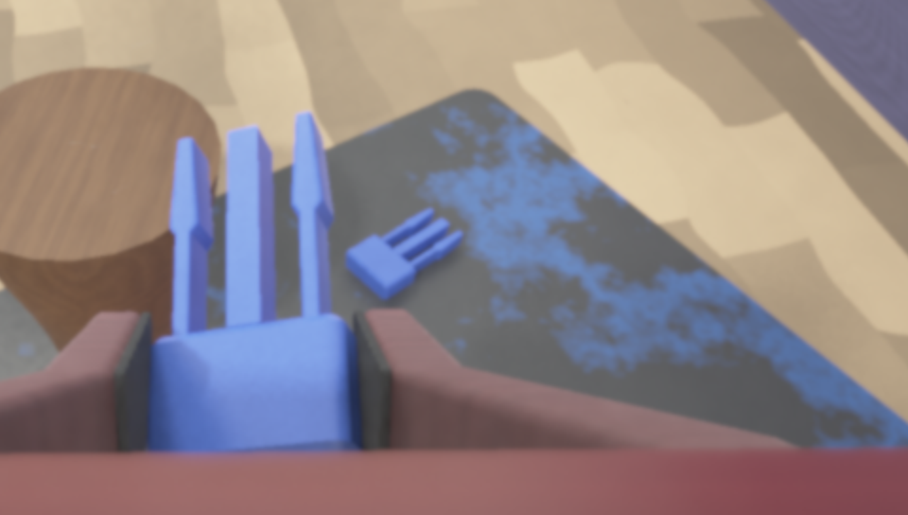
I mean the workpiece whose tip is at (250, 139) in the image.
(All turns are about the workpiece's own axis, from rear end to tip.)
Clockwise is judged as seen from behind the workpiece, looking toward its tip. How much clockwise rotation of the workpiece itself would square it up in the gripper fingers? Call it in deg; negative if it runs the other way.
19
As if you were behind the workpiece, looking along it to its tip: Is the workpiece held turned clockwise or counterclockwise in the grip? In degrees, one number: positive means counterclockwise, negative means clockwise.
19
